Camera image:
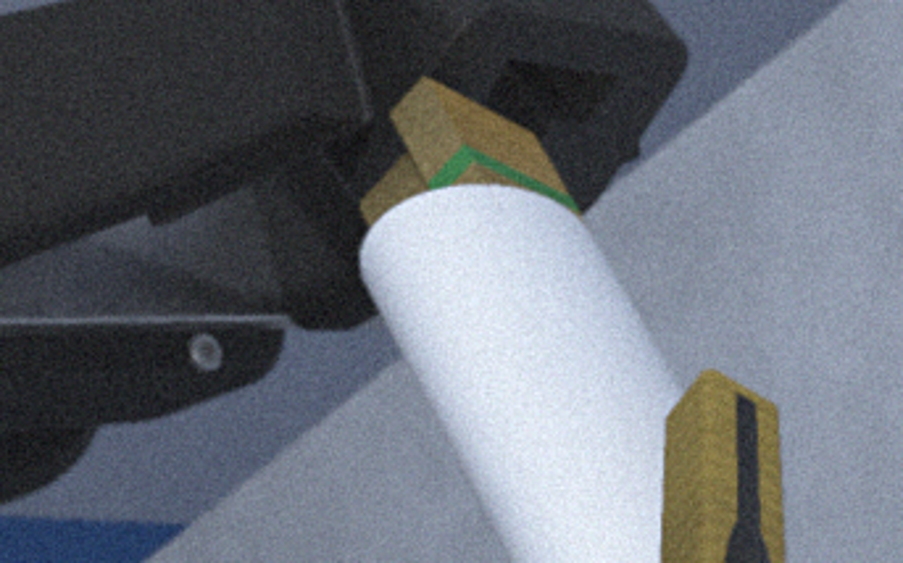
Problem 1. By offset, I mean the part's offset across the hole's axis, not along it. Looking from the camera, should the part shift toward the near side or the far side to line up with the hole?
Far side
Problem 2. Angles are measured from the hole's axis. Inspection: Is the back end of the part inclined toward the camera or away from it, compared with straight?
The back end is inclined 7° toward the camera.
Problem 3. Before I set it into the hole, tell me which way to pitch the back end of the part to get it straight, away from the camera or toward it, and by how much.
Away from the camera by 7°
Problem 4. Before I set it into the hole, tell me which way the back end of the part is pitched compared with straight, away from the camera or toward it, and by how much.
Toward the camera by 7°
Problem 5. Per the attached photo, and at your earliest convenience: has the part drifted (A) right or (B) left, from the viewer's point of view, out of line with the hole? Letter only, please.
B
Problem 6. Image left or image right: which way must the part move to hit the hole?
Image right
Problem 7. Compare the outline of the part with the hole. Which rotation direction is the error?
Clockwise
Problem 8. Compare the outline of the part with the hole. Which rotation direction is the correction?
Counterclockwise
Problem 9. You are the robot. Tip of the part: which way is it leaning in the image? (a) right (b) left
a
